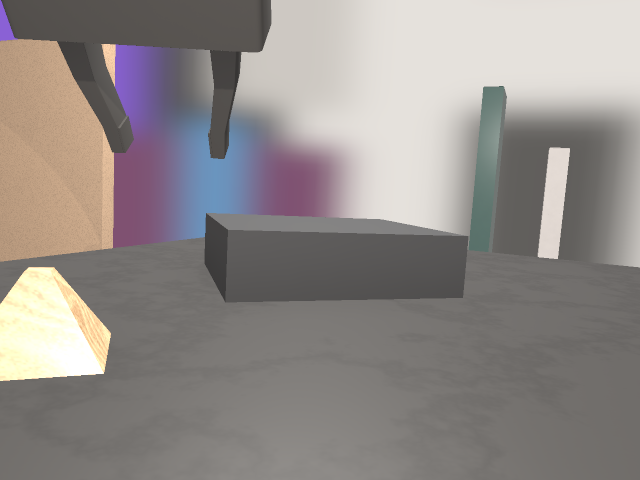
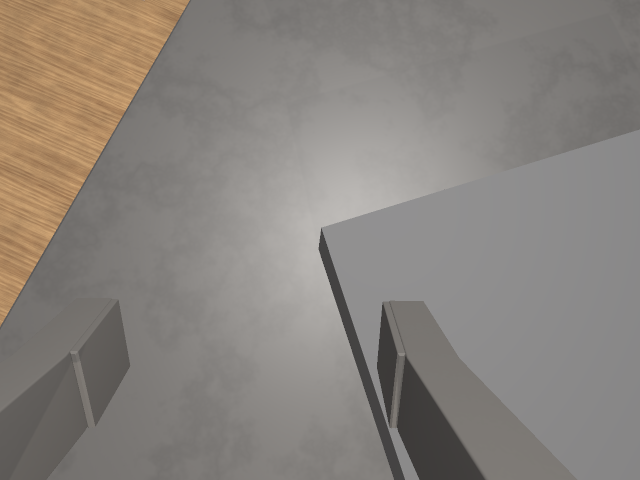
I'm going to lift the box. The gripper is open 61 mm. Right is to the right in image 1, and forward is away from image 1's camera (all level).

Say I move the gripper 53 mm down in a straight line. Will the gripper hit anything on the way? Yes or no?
Yes
